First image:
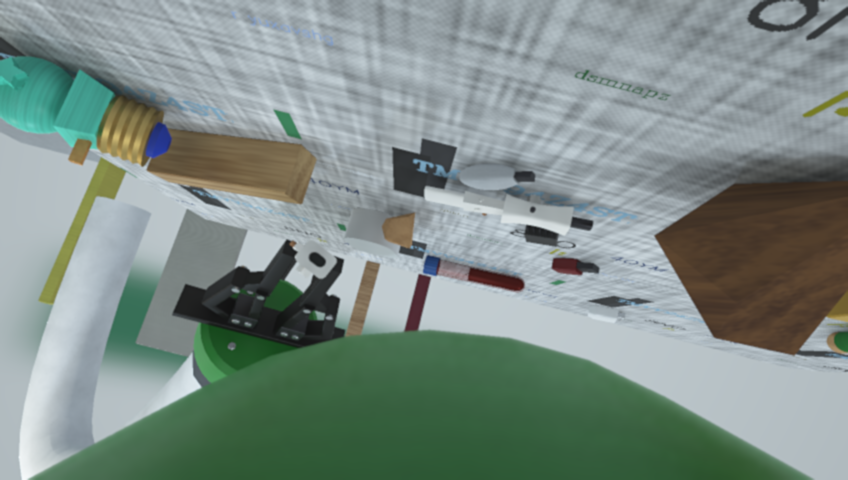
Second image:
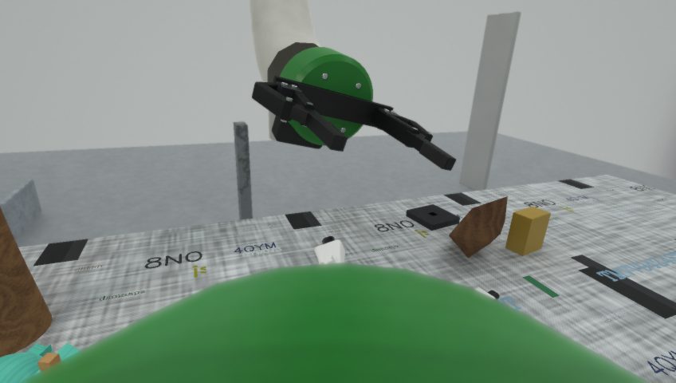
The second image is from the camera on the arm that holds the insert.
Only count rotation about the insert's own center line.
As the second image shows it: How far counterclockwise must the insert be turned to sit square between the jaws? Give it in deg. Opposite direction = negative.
-19
